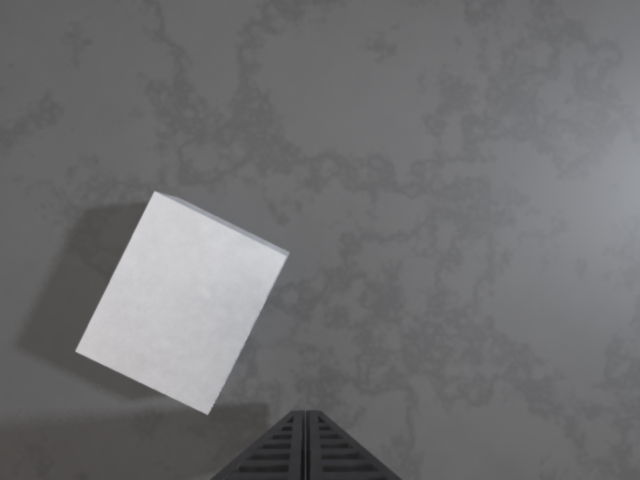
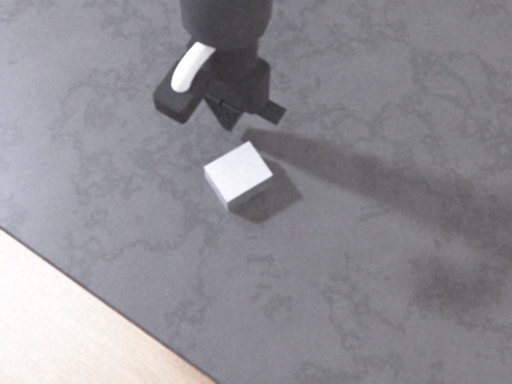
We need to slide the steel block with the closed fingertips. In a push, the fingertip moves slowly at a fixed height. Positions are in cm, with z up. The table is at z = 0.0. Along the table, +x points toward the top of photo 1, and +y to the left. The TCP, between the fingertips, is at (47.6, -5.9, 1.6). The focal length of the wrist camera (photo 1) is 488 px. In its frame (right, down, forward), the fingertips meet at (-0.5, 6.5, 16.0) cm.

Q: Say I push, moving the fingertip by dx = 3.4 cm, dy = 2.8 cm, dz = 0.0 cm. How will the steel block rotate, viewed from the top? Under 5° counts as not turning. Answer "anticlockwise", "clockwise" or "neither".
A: neither

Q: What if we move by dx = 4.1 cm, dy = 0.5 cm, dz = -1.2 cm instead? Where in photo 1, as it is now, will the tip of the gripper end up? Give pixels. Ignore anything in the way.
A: (291, 306)

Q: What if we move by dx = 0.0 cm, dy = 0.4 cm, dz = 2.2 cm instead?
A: (291, 469)
